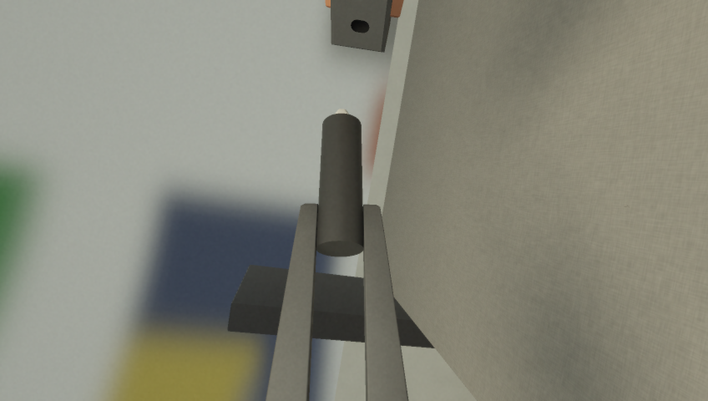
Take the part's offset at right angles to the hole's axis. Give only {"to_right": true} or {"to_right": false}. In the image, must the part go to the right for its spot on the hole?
{"to_right": false}
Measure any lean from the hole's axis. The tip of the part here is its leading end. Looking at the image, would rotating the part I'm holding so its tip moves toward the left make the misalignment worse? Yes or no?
Yes
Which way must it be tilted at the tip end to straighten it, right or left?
right
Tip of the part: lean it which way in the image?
Right
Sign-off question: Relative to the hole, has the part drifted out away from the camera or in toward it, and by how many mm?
Out away from the camera, 8.1 mm
